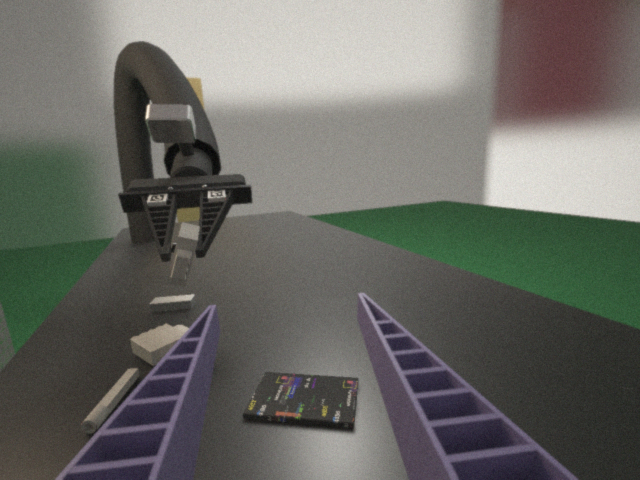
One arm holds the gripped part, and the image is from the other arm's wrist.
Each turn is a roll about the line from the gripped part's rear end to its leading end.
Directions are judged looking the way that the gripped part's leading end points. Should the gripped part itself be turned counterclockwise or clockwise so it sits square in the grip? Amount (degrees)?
Clockwise, 21 degrees
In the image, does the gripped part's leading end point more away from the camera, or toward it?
Toward
